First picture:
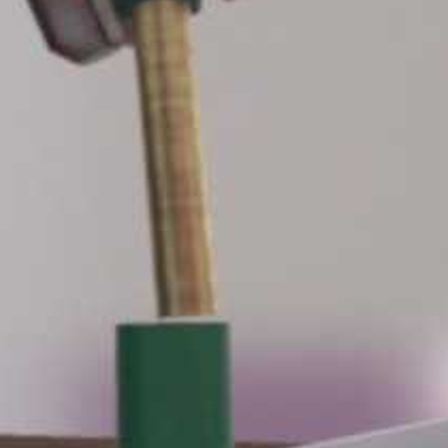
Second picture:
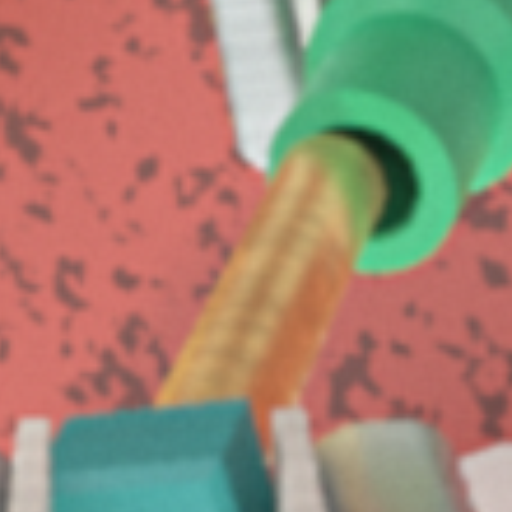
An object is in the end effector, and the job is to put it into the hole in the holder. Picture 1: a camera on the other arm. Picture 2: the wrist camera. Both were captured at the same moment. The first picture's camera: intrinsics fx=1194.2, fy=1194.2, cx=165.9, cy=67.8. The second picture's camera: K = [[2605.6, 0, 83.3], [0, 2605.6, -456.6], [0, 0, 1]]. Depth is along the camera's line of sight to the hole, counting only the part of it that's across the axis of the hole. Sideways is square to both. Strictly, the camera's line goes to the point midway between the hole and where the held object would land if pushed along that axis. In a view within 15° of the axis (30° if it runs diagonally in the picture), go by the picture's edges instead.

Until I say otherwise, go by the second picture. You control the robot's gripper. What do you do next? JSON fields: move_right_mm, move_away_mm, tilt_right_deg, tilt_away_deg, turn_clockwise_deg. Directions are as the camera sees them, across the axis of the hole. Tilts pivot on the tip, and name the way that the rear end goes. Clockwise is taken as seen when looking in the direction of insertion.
{"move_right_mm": 1.0, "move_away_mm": -0.6, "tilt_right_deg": -3, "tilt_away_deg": 3, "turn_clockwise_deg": 0}
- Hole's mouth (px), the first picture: x=172, y=323
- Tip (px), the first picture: x=187, y=315
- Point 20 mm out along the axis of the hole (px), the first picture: x=168, y=72
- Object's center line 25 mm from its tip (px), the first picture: x=159, y=8
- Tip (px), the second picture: x=330, y=185
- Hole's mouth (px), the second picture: x=360, y=182
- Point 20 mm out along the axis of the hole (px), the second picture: x=219, y=412
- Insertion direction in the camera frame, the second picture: [0.37, -0.22, 0.90]
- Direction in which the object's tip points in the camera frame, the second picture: [0.30, -0.21, 0.93]
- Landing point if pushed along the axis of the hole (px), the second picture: x=334, y=179
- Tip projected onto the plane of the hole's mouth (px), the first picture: x=187, y=323

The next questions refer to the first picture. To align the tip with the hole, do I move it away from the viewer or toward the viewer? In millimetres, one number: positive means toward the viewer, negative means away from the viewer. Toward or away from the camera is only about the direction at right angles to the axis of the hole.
-0.2
